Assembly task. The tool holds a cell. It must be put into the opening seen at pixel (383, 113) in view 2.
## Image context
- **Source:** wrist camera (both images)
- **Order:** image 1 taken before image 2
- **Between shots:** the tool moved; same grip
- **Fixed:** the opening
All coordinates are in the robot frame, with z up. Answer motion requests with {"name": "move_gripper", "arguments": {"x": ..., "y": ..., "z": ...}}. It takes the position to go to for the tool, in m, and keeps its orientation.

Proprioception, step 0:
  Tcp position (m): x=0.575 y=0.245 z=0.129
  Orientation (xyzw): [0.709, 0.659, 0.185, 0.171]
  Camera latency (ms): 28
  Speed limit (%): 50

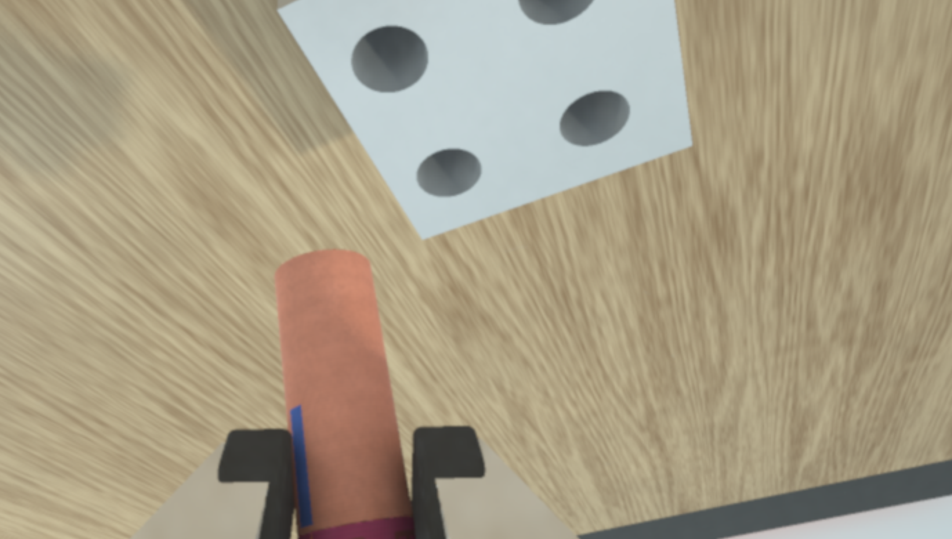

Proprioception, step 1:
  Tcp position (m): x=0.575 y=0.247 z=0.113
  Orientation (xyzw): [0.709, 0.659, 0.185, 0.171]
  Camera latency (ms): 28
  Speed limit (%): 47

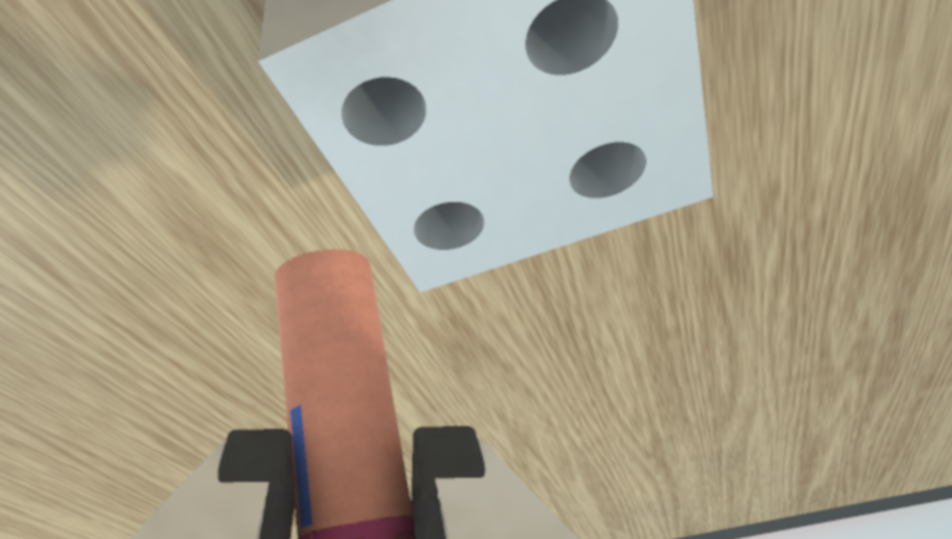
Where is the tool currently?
x=0.575 y=0.247 z=0.113

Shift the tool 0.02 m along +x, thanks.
{"name": "move_gripper", "arguments": {"x": 0.595, "y": 0.247, "z": 0.113}}
